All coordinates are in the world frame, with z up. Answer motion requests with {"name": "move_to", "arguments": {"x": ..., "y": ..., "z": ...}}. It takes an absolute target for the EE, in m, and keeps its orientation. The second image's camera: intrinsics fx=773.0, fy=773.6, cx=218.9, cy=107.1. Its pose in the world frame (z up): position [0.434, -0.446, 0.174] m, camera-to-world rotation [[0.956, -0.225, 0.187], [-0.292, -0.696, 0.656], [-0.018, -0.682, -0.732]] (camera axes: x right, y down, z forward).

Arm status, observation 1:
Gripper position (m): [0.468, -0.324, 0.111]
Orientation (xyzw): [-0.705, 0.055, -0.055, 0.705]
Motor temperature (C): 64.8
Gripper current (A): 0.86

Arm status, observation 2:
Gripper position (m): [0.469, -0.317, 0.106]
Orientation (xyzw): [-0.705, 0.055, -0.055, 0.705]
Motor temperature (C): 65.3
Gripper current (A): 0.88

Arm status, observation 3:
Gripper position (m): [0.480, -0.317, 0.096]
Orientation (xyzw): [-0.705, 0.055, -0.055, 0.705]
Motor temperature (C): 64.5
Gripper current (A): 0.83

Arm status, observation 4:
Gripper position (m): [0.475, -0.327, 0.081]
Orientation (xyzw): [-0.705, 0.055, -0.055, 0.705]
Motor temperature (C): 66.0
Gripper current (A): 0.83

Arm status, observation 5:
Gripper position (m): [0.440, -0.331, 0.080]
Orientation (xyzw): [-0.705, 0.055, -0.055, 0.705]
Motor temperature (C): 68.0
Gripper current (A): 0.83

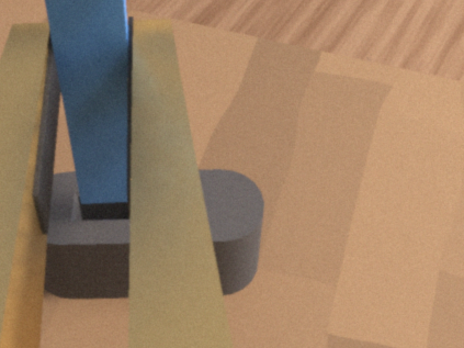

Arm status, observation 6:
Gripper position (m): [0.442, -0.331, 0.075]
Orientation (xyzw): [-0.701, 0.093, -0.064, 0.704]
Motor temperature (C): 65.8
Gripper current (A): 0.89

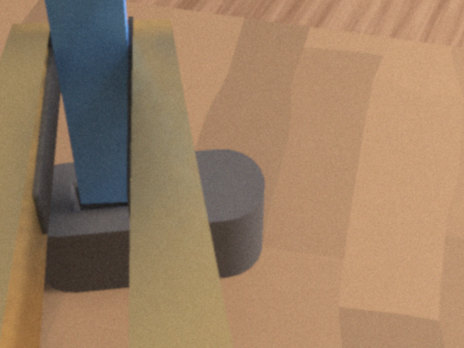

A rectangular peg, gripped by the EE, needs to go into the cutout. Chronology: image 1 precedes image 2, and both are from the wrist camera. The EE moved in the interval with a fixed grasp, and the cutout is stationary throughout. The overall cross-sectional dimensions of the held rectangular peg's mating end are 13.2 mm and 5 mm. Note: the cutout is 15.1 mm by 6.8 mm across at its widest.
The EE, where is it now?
[0.442, -0.331, 0.075]

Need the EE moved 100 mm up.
{"name": "move_to", "arguments": {"x": 0.442, "y": -0.331, "z": 0.175}}

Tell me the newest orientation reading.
[-0.701, 0.093, -0.064, 0.704]
